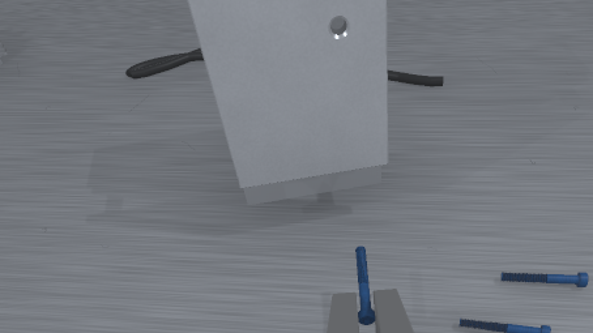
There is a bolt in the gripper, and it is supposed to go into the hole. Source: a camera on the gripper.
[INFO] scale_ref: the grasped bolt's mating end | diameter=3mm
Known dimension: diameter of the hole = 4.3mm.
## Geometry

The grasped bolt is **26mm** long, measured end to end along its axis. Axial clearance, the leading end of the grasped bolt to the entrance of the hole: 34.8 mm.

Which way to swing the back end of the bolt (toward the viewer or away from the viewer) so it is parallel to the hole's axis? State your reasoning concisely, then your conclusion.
If it were straight, the bolt would be seen about 44° from end-on
It's seen about 47° from end-on
Its back end leans 47 - 44 = 3° away from the viewer, so its tip points toward the viewer
So: Toward

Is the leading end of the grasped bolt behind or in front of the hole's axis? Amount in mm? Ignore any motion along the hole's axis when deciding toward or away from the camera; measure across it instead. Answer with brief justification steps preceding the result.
Tip at [360, 249], hole at [339, 27]
Gap along the axis ≈ 34.8 mm
Pushed straight in, it lands at [341, 177]
Its miss has a component of 140.4 px away from the viewer
Scale that way ≈ 3.14 px/mm
Offset = 140.4 / 3.14 = 44.7 mm
So: Behind, 44.7 mm

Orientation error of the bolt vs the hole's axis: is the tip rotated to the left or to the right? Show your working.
Tip at [360, 249]
20 mm back along its center line: [365, 303]
If it were straight, that would be at [373, 300]
The difference has a component of 9.2 px to the left
At about 3.71 px/mm, that's 9.2 / 3.71 = 2.5 mm
Its back end leans asin(2.5 / 20) = 7° that way, so its tip points to the right
So: Right

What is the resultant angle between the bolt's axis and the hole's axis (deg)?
7 degrees
